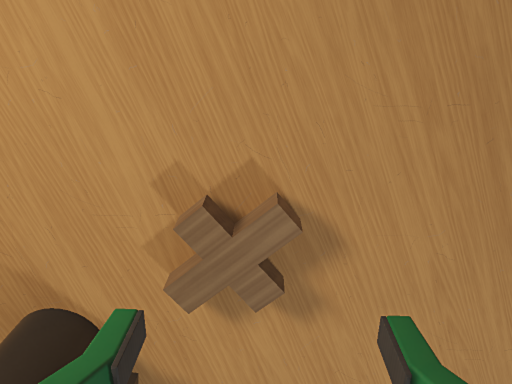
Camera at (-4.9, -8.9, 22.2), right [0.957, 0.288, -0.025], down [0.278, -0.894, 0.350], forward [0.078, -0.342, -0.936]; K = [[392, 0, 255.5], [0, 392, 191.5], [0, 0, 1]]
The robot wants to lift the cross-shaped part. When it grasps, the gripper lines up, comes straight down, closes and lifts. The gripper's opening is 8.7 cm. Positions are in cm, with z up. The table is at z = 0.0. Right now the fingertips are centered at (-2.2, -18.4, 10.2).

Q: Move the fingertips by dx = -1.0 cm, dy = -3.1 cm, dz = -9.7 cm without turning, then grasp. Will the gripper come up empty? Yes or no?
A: No
